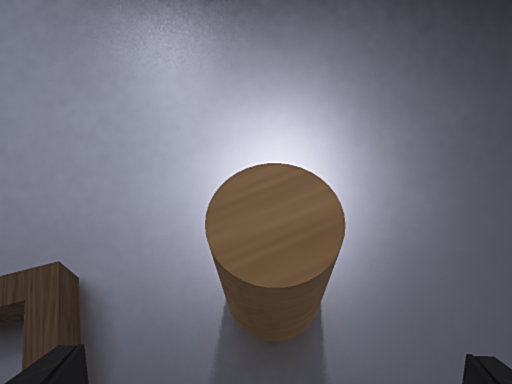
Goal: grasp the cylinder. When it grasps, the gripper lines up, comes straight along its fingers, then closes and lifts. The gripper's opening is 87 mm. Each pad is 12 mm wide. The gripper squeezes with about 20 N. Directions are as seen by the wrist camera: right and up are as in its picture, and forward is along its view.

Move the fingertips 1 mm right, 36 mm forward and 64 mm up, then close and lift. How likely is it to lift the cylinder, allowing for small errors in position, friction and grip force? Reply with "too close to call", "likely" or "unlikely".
unlikely

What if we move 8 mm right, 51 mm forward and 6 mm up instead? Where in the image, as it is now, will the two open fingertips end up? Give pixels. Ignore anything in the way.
(168, 286) and (409, 290)

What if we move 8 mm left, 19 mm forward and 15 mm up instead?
(89, 283) and (399, 289)
